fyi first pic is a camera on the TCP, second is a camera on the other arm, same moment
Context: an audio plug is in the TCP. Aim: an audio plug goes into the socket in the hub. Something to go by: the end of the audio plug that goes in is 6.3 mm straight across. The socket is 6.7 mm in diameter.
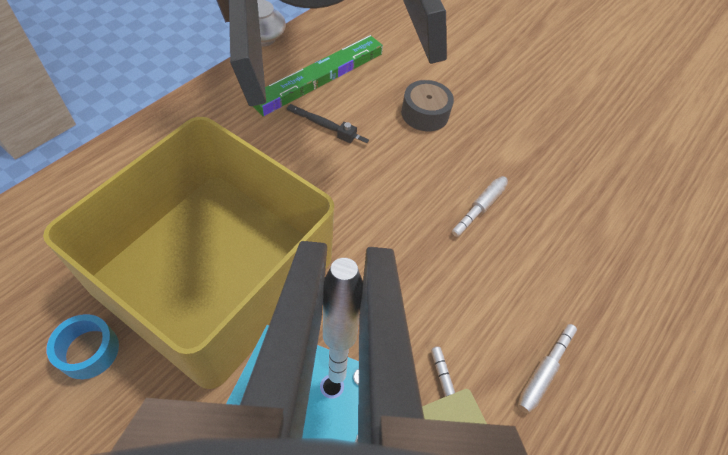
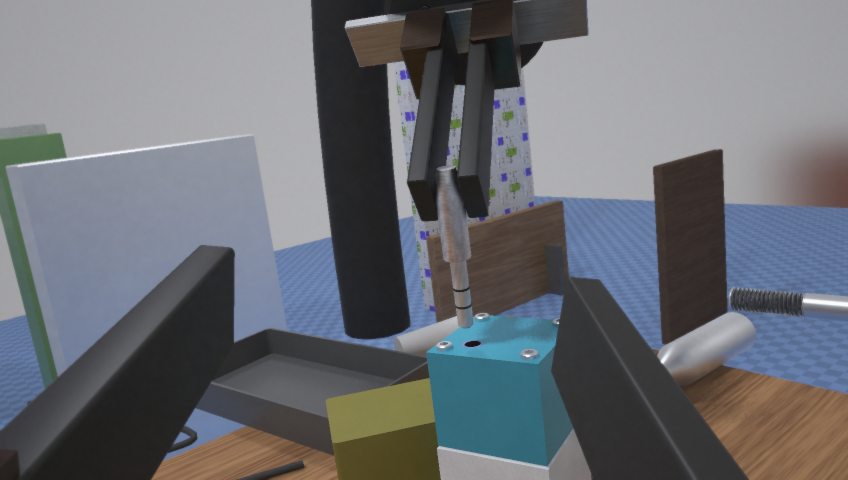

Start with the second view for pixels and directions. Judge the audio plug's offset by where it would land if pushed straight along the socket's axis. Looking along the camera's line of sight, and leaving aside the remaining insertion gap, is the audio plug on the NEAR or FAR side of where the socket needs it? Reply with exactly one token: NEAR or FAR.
NEAR
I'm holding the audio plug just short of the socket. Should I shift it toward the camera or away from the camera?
I should shift it away from the camera.
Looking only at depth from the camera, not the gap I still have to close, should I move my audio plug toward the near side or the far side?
Toward the far side.
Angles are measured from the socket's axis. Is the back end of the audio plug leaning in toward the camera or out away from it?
toward
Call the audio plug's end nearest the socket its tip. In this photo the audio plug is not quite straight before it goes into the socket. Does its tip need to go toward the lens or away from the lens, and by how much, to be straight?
Toward the lens, 8°
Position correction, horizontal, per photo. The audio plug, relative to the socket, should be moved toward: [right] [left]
Right
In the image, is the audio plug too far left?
Yes
